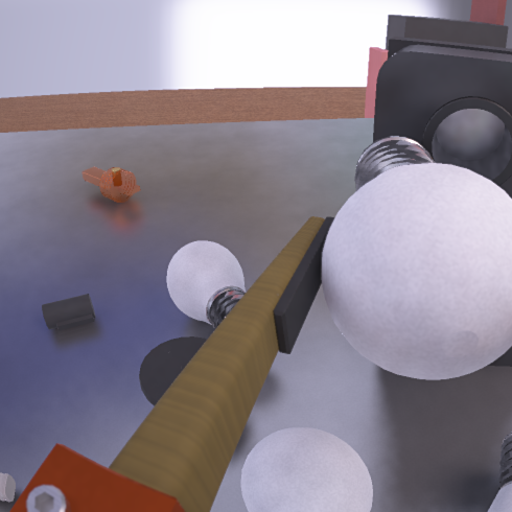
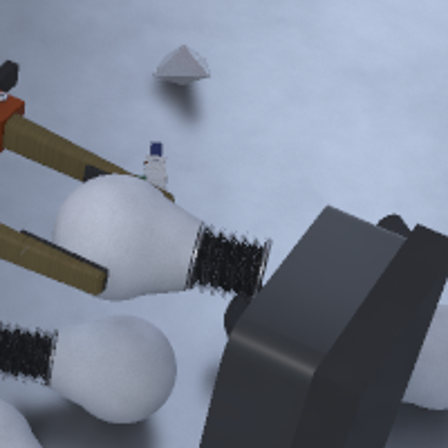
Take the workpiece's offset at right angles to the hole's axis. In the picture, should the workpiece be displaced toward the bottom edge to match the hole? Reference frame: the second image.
Yes
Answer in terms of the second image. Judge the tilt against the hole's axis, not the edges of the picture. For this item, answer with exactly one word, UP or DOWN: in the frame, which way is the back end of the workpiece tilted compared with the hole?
DOWN
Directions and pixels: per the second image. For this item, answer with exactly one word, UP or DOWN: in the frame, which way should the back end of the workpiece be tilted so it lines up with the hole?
UP
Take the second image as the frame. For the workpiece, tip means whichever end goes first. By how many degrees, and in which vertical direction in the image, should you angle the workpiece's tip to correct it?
11° down
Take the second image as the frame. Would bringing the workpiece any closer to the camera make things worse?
No
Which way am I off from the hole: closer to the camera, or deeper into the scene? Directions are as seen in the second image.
Deeper into the scene.
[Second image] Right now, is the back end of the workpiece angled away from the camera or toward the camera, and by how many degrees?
Toward the camera, 11 degrees
